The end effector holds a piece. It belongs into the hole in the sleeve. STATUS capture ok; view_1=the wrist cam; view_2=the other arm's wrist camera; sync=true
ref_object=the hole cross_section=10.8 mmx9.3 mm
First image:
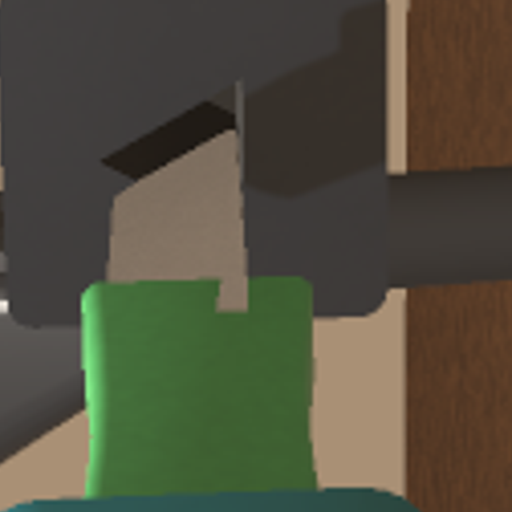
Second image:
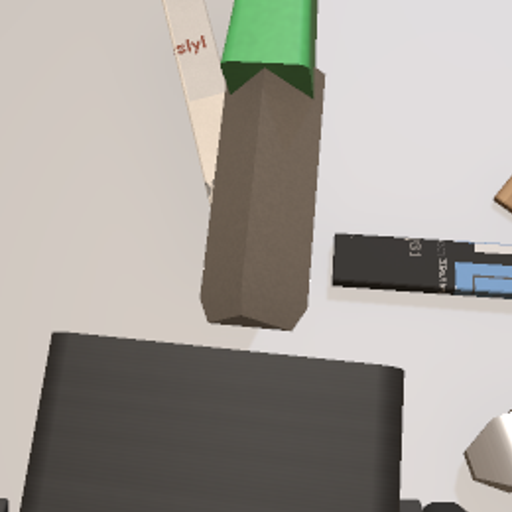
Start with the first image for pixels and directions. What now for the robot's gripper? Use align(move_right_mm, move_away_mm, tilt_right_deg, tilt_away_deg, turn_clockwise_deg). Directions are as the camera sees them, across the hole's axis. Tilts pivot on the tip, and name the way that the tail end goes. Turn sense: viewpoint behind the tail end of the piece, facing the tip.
align(0.0, 0.0, 0, 0, 0)
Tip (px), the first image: [195, 182]
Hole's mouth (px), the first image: [195, 158]
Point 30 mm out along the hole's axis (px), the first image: [200, 420]
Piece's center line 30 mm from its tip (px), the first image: [201, 461]
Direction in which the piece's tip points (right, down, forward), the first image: [-0.05, -0.22, 0.97]
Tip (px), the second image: [246, 323]
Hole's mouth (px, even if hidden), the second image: [242, 369]
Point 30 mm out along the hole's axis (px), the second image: [278, 15]
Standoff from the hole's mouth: 3 mm
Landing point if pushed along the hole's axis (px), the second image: [242, 369]
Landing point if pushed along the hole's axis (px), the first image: [195, 158]
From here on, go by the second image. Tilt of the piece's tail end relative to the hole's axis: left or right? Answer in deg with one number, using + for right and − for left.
0
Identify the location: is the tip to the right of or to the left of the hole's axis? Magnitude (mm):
0 mm
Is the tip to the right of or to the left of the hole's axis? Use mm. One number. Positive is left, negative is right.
0
